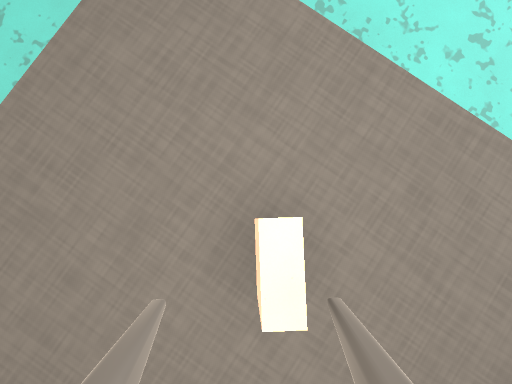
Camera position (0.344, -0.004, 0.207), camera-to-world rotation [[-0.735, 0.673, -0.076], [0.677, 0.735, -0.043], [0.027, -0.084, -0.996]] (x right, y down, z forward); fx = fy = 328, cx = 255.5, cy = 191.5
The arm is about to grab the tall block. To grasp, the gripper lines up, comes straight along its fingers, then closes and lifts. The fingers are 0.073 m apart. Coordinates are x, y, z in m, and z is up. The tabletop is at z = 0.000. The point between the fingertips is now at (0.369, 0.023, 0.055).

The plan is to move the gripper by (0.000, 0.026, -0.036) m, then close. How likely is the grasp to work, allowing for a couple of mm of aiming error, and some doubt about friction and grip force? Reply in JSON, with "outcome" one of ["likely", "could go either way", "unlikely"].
{"outcome": "unlikely"}

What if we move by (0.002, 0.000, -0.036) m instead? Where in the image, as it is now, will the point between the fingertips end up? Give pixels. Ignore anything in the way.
(244, 288)

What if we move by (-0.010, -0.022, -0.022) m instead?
(233, 247)

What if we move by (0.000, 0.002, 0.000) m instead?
(250, 305)

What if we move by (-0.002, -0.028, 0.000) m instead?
(209, 253)
